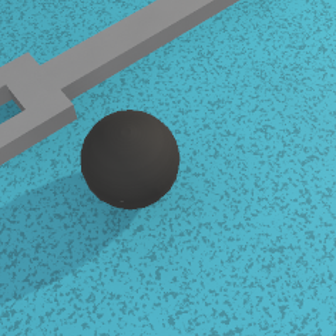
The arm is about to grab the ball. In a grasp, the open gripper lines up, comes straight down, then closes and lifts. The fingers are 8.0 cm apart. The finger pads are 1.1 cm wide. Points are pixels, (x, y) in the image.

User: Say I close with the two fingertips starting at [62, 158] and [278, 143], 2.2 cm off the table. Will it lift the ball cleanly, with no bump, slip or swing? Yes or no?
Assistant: Yes
